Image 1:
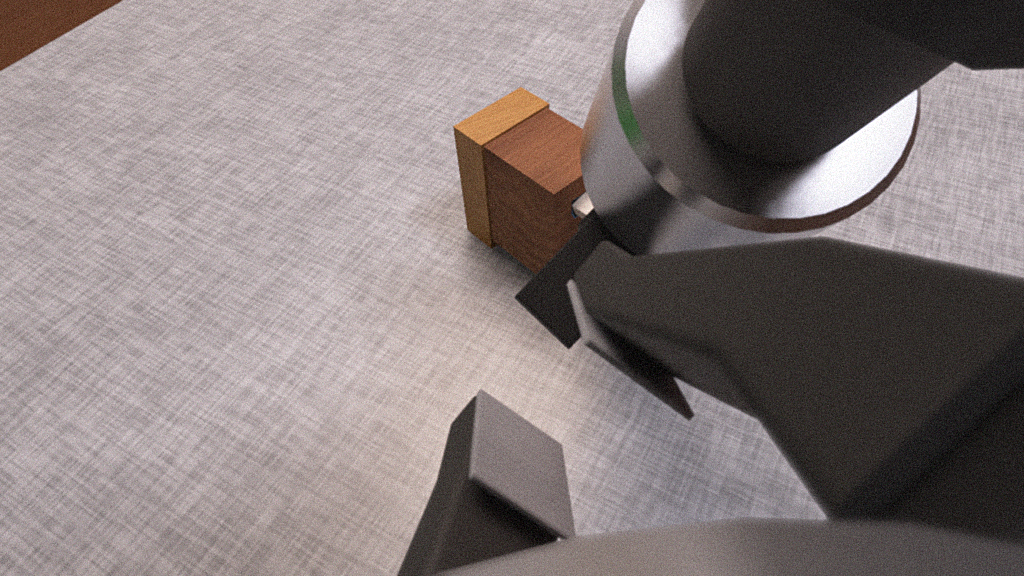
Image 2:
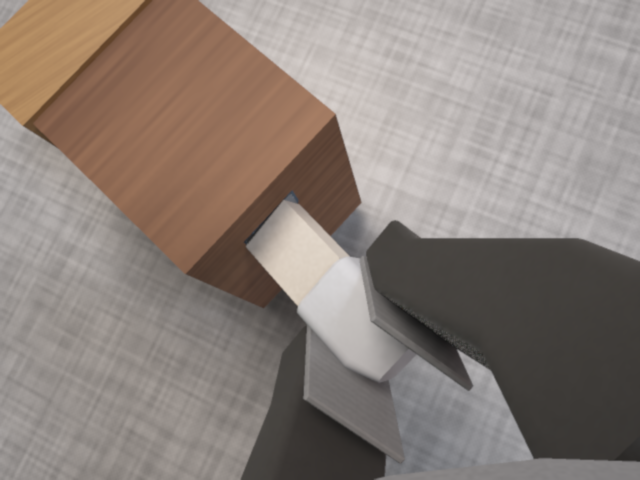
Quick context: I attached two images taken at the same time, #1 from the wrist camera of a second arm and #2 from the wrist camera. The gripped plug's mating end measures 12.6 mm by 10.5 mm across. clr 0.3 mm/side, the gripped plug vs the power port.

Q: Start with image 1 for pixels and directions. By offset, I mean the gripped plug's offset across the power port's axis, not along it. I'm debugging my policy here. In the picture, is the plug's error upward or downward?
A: Upward
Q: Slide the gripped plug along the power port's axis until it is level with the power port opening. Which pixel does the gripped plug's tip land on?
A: (582, 201)
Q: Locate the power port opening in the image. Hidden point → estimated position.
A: (582, 203)
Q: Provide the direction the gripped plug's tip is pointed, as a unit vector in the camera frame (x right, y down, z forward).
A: [-0.59, -0.48, 0.64]
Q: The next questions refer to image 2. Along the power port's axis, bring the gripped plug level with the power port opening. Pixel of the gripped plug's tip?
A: (273, 222)
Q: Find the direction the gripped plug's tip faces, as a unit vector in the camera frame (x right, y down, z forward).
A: [-0.63, -0.67, 0.39]
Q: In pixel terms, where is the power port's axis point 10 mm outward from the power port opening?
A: (308, 254)
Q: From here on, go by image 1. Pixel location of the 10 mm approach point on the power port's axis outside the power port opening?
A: (598, 214)
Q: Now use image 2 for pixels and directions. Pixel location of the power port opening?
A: (274, 223)
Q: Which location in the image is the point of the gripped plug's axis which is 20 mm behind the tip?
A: (339, 292)
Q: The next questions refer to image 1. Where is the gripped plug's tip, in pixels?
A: (584, 203)
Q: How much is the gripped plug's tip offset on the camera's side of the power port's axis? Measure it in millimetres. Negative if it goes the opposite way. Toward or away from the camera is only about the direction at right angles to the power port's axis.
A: 0.7
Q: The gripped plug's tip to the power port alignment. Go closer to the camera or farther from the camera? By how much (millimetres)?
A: 0.7 mm farther
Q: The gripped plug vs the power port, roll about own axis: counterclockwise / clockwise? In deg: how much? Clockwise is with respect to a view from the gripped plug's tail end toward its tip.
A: 17° counterclockwise
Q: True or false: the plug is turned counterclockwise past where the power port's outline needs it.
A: True
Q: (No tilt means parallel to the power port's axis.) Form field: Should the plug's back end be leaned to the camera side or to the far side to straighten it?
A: The back end should be leaned 10° to the far side.
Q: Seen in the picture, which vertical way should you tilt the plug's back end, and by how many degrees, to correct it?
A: Down, 2°
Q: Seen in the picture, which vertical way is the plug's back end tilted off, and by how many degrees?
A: Up, 2°
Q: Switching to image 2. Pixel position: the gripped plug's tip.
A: (277, 225)
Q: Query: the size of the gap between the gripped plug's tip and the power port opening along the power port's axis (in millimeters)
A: 1.2
